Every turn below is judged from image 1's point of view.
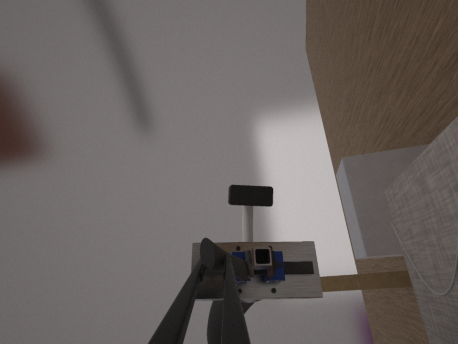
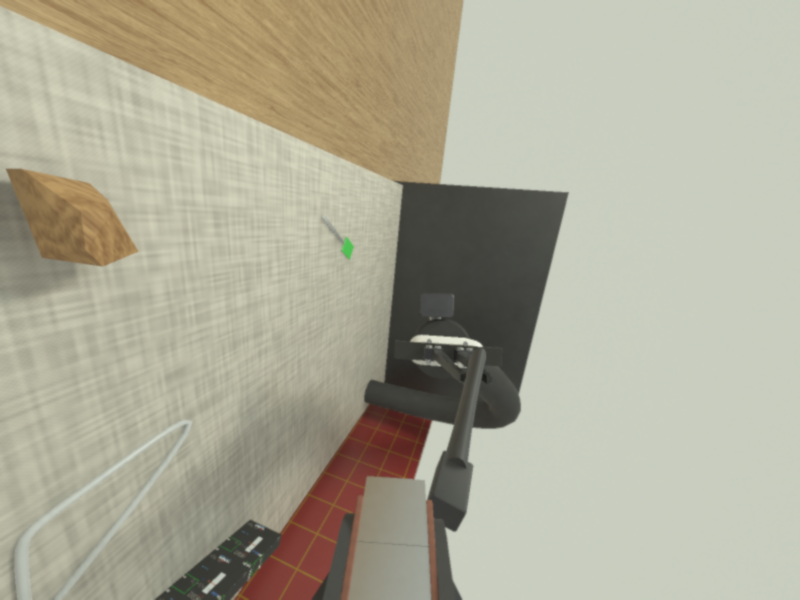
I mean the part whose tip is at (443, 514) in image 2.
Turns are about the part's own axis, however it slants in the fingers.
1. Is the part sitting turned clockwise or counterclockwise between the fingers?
counterclockwise

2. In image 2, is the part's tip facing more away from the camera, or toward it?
toward

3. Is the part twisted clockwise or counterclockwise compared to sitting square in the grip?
counterclockwise
